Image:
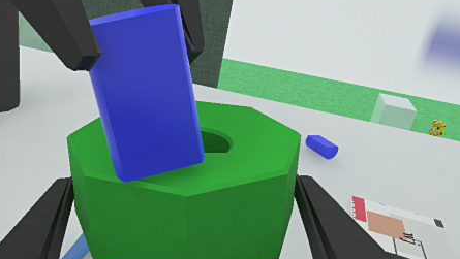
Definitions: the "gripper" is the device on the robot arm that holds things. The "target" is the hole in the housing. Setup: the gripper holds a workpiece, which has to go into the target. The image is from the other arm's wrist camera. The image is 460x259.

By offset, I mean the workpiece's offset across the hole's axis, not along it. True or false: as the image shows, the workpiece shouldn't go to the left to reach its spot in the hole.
True
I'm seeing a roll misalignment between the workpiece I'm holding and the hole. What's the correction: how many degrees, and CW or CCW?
11.7° CW
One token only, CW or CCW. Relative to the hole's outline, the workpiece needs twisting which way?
CW
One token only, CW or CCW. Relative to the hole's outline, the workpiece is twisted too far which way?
CCW
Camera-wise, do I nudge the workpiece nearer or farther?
farther
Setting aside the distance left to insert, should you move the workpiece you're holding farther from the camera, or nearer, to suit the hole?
Farther
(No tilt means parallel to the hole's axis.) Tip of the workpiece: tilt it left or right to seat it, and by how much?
Left by 9.8°
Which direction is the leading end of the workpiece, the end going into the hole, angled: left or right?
right
